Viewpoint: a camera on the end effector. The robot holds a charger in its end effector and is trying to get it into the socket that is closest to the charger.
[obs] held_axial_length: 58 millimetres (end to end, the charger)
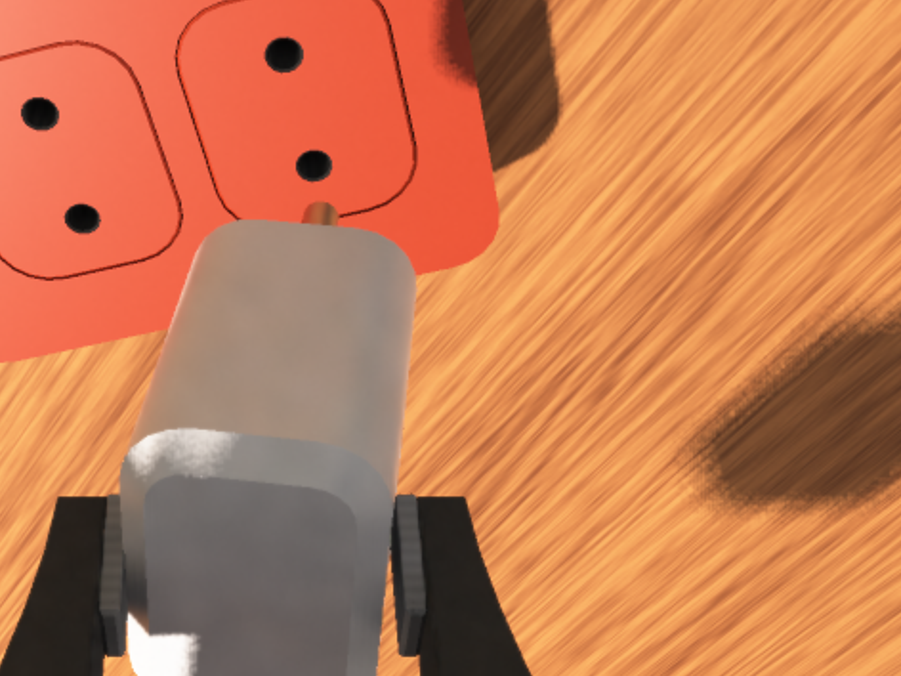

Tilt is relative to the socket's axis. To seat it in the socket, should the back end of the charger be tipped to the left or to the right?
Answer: right
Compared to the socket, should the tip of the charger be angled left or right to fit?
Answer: Left.
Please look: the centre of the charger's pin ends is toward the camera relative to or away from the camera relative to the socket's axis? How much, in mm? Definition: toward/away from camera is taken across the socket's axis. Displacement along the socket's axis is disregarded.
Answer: away, 0.5 mm
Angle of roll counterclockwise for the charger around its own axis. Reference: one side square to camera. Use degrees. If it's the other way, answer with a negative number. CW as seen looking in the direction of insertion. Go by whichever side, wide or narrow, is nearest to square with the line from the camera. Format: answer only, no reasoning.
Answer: 8
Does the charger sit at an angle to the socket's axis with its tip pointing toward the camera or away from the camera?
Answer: away
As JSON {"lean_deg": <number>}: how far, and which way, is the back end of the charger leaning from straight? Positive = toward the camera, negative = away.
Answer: {"lean_deg": 4}
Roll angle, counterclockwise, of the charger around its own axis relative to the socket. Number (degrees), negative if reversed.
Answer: -15
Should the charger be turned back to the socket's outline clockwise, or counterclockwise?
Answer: counterclockwise
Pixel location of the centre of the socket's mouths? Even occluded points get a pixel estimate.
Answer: [299, 112]
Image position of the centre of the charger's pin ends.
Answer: [318, 281]
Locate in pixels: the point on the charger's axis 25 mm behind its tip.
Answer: [293, 398]
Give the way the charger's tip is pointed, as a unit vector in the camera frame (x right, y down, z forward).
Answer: [0.14, -0.60, 0.78]
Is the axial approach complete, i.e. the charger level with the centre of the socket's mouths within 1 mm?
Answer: no
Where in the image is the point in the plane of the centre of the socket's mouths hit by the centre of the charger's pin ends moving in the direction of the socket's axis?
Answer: [307, 114]
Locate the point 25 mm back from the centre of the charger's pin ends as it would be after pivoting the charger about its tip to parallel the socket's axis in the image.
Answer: [327, 410]
